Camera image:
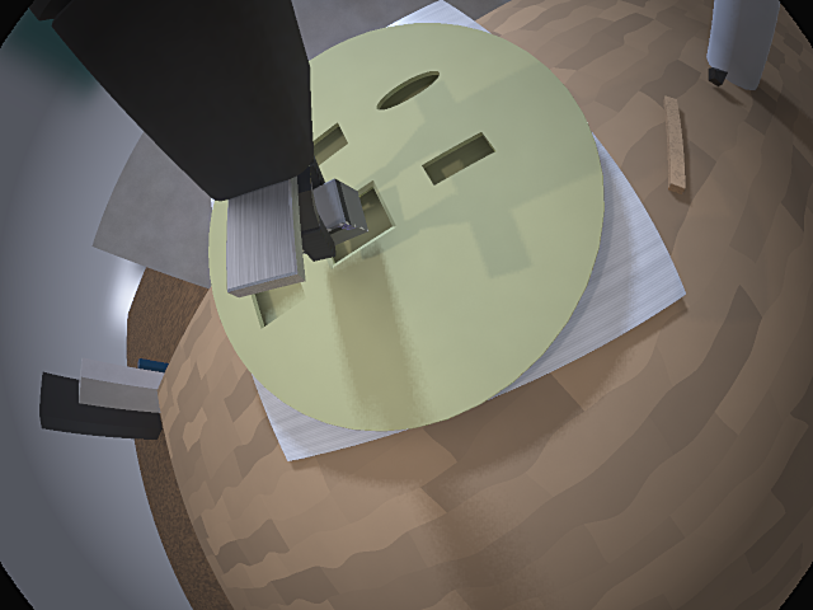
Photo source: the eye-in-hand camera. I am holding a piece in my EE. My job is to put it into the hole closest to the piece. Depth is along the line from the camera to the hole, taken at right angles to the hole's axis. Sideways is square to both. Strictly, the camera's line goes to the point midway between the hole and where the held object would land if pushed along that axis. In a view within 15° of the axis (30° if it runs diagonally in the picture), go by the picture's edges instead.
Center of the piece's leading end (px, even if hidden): [335, 223]
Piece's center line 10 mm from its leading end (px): [324, 220]
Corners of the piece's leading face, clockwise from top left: [307, 218], [357, 193], [367, 230], [315, 253]
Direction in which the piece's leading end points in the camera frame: [0.31, -0.07, 0.95]
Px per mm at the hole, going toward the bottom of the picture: 2.0
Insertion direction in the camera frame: [0.36, 0.02, 0.93]
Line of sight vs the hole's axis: 36 degrees
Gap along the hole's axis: 9 mm
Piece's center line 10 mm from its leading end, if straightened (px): [323, 218]
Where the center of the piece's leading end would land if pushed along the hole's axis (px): [345, 228]

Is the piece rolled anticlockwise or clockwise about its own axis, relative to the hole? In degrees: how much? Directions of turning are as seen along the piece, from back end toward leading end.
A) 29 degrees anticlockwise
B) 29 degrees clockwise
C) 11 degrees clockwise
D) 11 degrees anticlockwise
C

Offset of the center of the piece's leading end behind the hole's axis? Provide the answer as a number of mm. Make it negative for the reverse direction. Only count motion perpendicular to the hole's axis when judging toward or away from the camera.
2

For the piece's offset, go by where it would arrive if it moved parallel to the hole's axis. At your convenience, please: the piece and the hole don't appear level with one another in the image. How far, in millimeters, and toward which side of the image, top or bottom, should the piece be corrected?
Toward the top, 3 mm

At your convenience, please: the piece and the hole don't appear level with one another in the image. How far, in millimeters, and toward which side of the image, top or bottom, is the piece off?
Toward the bottom, 3 mm

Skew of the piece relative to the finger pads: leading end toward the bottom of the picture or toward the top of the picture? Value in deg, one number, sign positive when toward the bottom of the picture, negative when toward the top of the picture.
-11

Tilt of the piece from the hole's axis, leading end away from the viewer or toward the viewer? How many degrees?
Away, 5 degrees

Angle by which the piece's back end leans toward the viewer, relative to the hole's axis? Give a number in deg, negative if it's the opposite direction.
5
